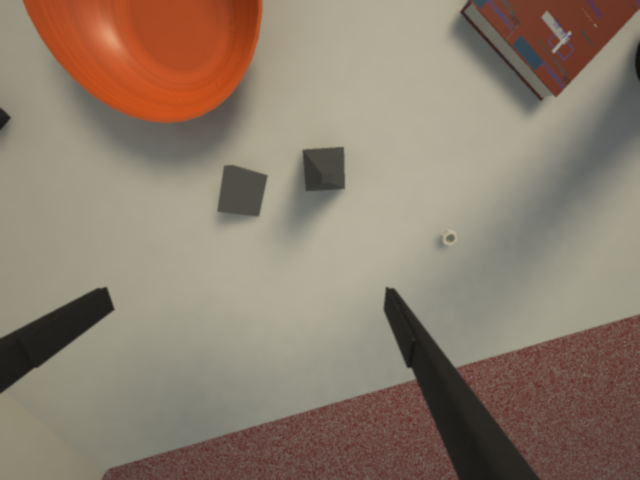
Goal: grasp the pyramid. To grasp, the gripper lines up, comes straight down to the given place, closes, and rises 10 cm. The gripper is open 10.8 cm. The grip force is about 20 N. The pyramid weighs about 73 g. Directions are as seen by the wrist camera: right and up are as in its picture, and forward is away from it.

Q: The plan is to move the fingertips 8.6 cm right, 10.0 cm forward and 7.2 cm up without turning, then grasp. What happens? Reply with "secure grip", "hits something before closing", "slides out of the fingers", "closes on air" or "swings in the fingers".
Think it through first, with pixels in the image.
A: Open fingertips: (323, 179) and (455, 179)
Their height above the table: 7.7 cm
Way in: a finger hits the pyramid at (324, 183).
Answer: hits something before closing

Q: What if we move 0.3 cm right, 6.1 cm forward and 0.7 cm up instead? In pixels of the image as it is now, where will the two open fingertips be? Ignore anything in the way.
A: (197, 264) and (363, 264)

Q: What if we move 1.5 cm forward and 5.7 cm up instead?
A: (140, 165) and (375, 165)

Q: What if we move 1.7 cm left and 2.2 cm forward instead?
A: (117, 286) and (337, 287)

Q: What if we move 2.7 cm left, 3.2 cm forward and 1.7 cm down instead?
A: (112, 315) and (316, 315)

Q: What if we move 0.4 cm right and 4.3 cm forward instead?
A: (183, 279) and (370, 279)
